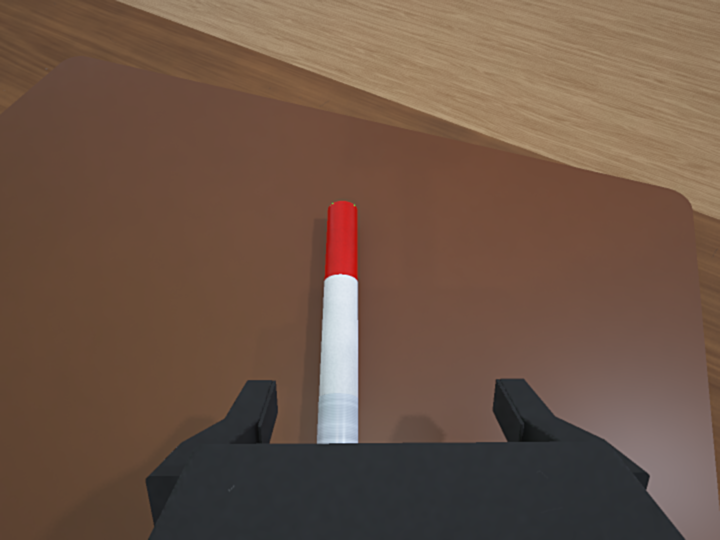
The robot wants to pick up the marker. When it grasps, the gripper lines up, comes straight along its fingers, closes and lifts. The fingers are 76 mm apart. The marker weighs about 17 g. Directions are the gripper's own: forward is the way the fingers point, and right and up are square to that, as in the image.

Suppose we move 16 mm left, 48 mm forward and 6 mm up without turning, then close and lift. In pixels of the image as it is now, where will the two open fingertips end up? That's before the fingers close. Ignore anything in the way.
[259, 321] and [428, 320]

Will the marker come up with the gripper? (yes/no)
yes

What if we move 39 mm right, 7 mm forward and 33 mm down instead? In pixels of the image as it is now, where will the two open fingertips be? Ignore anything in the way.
[385, 458] and [579, 456]

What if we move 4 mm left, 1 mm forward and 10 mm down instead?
[267, 418] and [479, 417]

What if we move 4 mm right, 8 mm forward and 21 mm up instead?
[289, 330] and [504, 329]

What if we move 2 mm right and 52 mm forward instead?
[299, 330] and [463, 329]
